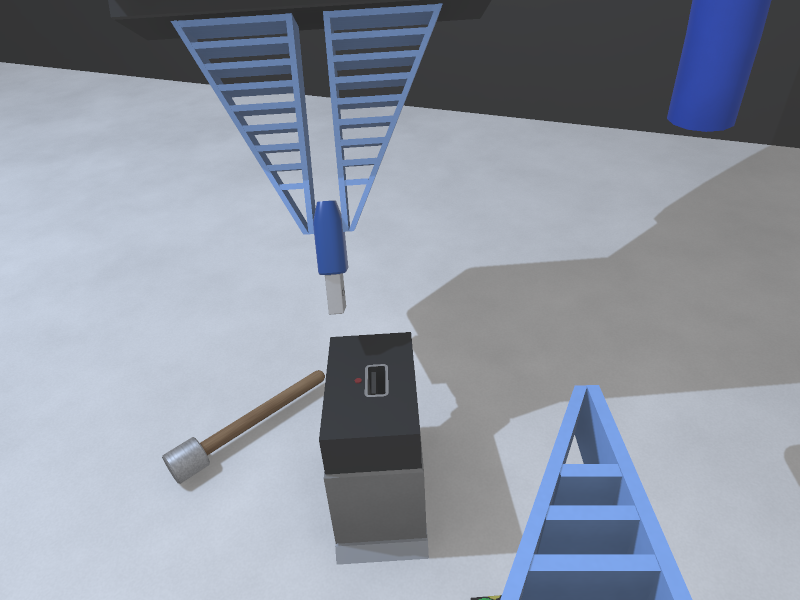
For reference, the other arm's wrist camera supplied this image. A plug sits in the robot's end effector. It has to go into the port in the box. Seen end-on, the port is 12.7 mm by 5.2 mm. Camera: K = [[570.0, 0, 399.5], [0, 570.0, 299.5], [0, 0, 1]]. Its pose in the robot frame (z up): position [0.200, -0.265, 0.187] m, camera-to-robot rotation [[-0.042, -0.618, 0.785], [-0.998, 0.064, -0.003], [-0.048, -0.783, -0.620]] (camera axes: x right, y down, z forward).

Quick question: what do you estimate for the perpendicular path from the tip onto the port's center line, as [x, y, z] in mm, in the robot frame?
[-17.4, -10.8, 1.7]
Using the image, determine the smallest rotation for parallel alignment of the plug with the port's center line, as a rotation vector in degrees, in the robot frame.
[1, -23, 0]
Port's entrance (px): x=376, y=380
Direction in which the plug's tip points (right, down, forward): [0.08, 0.98, 0.16]
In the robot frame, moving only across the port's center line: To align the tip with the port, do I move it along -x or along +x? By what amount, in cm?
1.74 cm -x
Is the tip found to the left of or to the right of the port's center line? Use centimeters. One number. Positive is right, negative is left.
-0.91
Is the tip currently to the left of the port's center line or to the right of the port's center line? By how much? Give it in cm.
0.91 cm left
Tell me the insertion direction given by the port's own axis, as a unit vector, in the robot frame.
[-0.10, 0.00, -1.00]
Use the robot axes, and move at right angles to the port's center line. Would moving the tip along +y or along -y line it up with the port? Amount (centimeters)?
1.08 cm -y
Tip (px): x=337, y=310
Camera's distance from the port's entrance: 16.9 cm
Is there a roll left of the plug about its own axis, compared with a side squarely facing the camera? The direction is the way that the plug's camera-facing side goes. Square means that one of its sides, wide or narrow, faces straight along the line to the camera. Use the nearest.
Yes
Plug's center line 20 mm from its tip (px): x=331, y=245
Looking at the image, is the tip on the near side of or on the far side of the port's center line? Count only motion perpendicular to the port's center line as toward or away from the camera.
Far side
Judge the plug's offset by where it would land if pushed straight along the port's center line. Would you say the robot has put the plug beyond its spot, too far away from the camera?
Yes
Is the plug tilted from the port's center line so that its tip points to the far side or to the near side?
Near side
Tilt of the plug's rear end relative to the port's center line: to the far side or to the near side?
Far side
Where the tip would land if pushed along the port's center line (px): x=342, y=346
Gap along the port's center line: 1.37 cm
